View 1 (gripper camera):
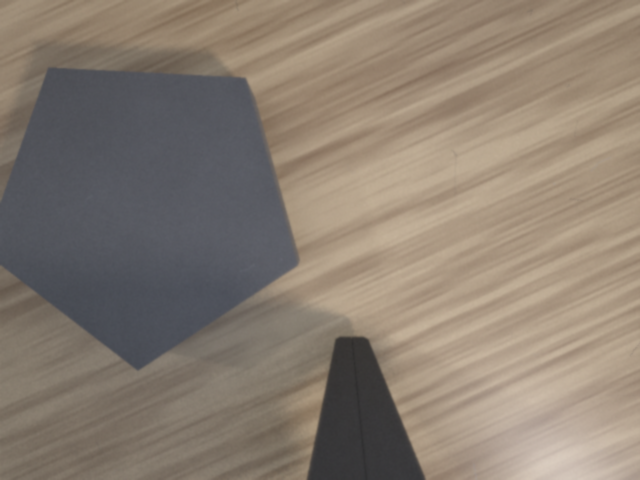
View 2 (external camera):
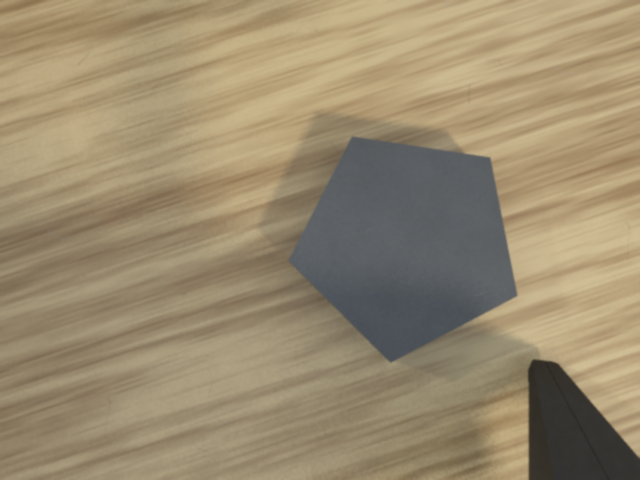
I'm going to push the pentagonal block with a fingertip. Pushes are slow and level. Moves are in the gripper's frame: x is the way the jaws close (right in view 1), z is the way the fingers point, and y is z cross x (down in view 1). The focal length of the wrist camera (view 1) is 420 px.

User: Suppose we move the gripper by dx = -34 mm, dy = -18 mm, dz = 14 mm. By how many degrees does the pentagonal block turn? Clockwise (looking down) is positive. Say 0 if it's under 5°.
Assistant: 0
